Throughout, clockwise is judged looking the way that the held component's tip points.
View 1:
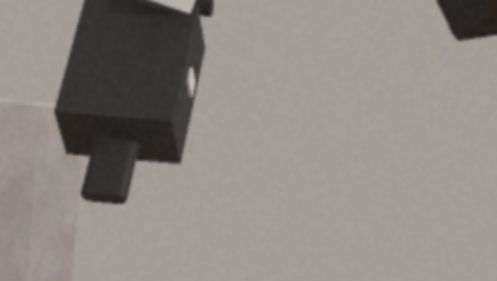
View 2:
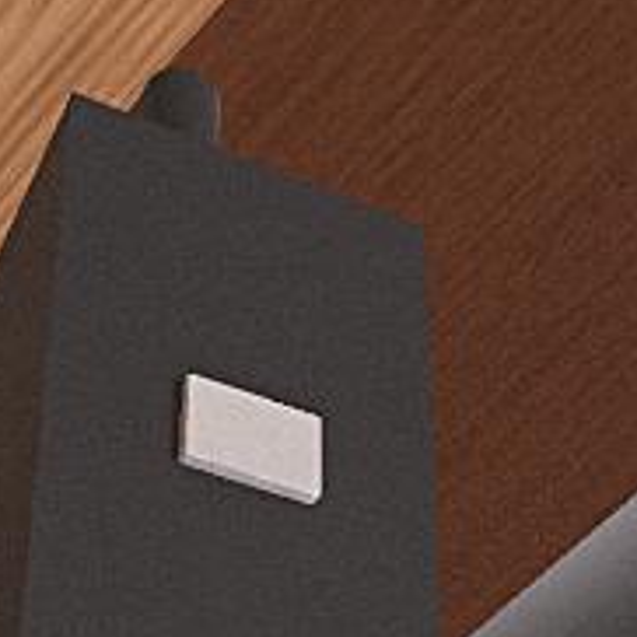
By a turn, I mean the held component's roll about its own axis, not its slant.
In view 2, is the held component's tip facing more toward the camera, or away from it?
away
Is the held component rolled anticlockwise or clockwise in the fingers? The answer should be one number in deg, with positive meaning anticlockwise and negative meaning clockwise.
-27
